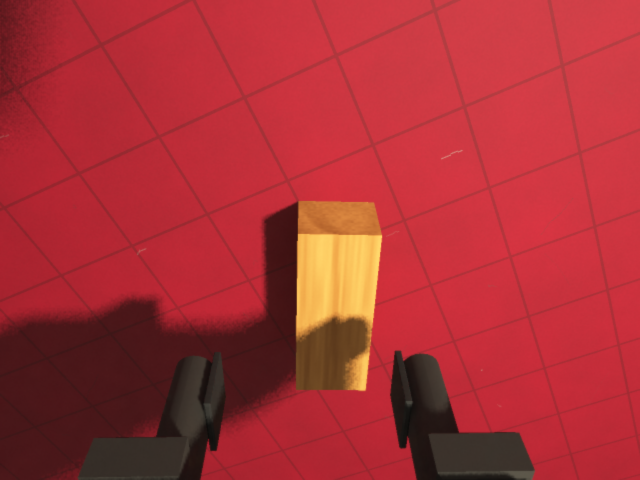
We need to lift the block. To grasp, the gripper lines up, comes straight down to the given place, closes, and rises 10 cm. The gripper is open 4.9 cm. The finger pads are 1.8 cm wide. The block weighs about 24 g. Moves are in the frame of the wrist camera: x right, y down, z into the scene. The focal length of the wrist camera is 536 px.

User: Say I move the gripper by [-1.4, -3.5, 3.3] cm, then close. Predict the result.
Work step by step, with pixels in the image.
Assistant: Open fingertips: [199, 252] and [338, 251]
Their height above the table: 0.5 cm
Way in: a finger hits the block at [345, 300].
Answer: A finger hits the block on the way in.
